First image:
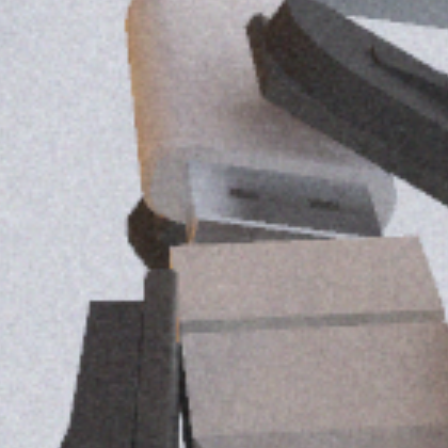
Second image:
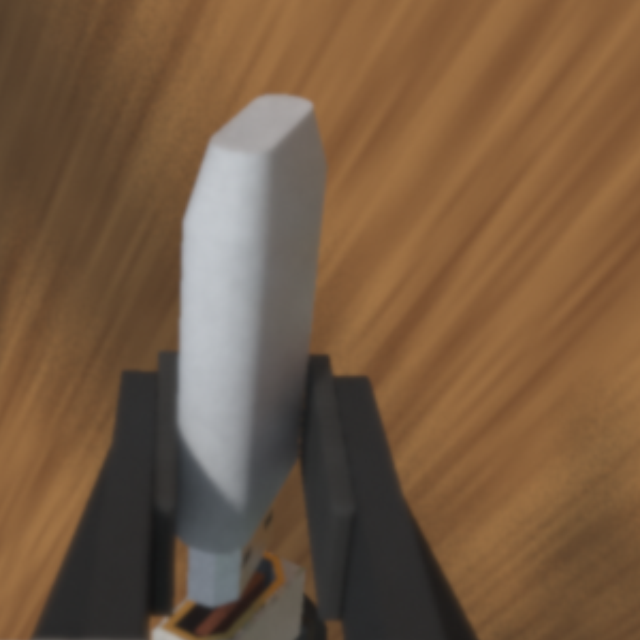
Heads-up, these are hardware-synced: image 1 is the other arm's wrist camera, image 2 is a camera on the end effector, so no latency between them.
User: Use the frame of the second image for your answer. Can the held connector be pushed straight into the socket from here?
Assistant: Not yet. Turn the held connector 12° clockwise, as seen from its rear end. Then slide it straight in.
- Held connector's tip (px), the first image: (284, 255)
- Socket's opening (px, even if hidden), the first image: (293, 285)
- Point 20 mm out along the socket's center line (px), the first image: (263, 154)
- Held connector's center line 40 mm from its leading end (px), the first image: (234, 34)
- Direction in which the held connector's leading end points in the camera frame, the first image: [0.09, 0.55, -0.83]
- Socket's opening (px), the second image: (231, 596)
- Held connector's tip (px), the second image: (234, 564)
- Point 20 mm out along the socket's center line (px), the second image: (240, 438)
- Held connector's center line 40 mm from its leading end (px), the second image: (258, 199)
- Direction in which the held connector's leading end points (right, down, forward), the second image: [-0.02, 0.83, 0.56]
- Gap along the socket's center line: 4.3 mm
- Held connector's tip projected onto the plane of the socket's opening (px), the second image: (232, 595)
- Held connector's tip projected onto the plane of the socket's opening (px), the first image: (291, 286)
